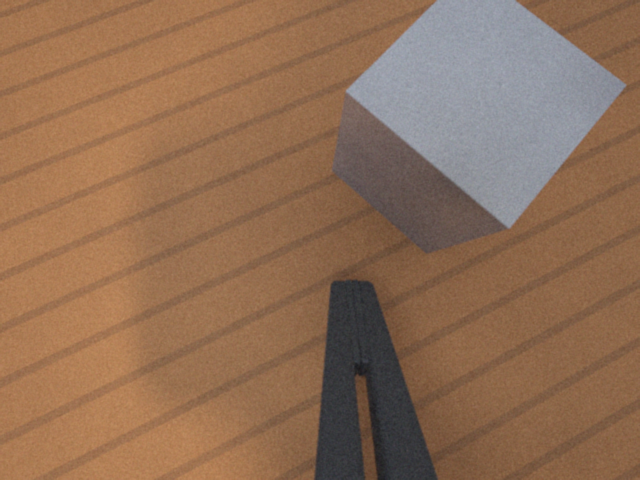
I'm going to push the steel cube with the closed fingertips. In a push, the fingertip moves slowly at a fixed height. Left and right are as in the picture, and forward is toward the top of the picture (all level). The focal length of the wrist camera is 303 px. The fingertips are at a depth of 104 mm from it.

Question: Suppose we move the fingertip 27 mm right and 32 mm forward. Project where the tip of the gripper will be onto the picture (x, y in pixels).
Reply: (424, 198)

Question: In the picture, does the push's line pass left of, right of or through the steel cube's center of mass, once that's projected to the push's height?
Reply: Right of it

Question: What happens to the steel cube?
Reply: It slides, and turns counterclockwise by about 15° (seen from above).
